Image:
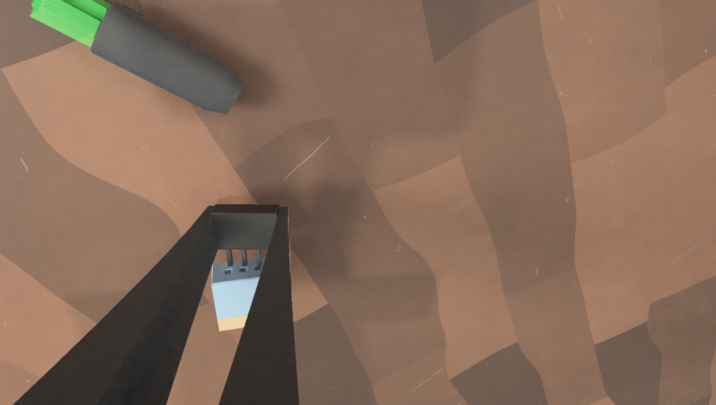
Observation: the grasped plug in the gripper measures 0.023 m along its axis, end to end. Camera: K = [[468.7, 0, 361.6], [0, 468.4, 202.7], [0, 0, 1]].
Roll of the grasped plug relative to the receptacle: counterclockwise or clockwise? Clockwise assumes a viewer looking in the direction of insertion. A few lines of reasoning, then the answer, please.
Across its leading end, its midline runs from (228, 264) to (276, 264)
Matched to the receptacle, that would run from (228, 268) to (276, 261)
So it's rolled about 13° clockwise
=> Clockwise
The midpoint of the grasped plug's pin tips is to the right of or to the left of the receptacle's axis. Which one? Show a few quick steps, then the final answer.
Leading end at (252, 264), receptacle at (250, 268)
Gap along the axis ≈ 1.3 mm
Pushed straight in, it lands at (252, 267)
Its miss has a component of 2.5 px right
Scale that way ≈ 2.91 px/mm
Offset = 2.5 / 2.91 = 0.9 mm
=> Right
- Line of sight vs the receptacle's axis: 51 degrees
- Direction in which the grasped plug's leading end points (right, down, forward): [-0.02, 0.86, 0.50]
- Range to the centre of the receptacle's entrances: 17.2 cm
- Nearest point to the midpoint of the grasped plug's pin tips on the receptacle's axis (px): (250, 265)
